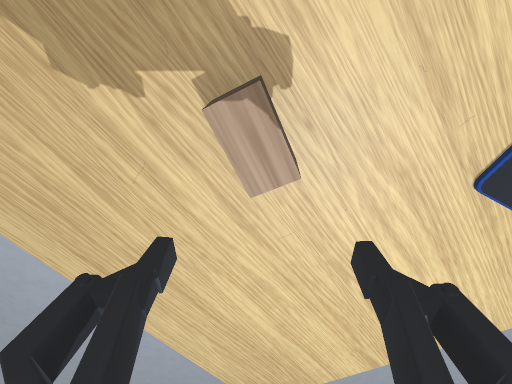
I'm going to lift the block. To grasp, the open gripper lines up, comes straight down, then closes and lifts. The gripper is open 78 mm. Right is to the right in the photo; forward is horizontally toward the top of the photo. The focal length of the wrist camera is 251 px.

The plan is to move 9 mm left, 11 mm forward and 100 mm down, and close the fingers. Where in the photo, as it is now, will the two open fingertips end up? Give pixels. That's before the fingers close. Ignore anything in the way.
[202, 147] and [304, 148]

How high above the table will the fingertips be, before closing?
37 mm

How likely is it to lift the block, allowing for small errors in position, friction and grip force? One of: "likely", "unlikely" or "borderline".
likely

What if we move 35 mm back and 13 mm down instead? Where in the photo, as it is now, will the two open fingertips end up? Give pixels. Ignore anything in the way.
[192, 279] and [333, 283]

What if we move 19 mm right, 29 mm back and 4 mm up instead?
[221, 301] and [384, 305]

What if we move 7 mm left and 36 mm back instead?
[173, 301] and [325, 305]

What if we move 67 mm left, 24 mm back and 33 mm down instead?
[90, 237] and [216, 240]
